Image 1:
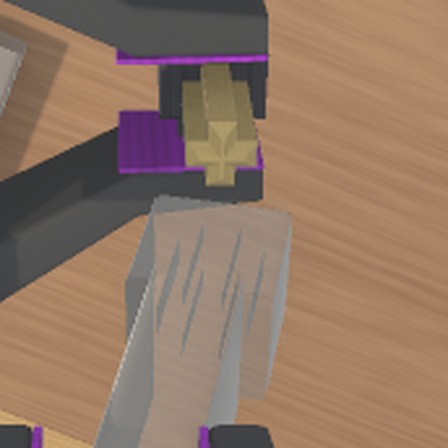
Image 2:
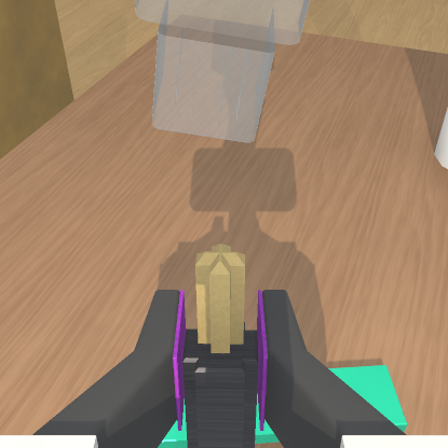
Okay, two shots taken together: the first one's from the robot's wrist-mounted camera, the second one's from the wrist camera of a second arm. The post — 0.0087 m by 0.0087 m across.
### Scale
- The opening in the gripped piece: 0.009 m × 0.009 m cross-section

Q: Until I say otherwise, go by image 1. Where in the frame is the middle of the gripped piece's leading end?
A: [221, 255]
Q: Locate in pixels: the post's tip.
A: [222, 160]
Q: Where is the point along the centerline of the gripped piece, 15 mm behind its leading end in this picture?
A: [194, 350]
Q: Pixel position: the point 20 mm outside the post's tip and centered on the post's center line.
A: [232, 240]
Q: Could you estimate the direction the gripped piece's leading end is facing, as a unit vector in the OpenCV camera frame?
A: [0.22, -0.67, 0.71]
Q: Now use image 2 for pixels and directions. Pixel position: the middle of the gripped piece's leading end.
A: [206, 108]
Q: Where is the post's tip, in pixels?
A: [220, 252]
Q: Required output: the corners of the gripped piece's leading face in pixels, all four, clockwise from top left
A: [163, 75], [254, 90], [254, 145], [150, 129]
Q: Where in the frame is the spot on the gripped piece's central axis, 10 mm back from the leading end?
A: [215, 43]
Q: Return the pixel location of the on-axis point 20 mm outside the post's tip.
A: [219, 145]
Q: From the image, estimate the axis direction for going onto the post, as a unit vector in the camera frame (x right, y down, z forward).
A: [0.00, 0.82, 0.57]
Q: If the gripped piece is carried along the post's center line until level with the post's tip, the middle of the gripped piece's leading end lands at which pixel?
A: [209, 257]
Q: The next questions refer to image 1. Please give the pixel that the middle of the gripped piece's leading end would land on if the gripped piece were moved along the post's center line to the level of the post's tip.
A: [209, 146]
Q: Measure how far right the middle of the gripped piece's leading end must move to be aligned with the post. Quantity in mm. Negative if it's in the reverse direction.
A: 1.3
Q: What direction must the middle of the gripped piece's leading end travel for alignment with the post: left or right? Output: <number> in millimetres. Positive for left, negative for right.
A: -1.3
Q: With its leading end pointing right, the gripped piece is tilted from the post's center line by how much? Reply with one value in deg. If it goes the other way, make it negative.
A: 13.9
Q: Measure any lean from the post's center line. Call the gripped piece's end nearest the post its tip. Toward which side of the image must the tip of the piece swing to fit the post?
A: Left
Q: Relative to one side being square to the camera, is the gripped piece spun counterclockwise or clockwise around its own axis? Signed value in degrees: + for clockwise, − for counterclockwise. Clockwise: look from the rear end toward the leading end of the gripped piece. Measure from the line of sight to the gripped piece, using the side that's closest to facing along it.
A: -10.5
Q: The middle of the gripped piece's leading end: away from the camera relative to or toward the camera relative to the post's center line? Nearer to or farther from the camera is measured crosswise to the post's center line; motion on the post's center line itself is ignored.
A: toward
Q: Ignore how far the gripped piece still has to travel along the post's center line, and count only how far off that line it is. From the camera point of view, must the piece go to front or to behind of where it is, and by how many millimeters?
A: To behind, 2.1 mm
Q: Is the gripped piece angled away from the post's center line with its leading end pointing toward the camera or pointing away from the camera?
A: toward
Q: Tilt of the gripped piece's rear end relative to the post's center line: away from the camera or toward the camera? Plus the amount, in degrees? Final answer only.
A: 7.4° away
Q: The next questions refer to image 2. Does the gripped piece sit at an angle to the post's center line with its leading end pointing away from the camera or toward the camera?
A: away
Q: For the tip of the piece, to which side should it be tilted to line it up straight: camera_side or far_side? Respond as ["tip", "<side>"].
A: ["tip", "camera_side"]
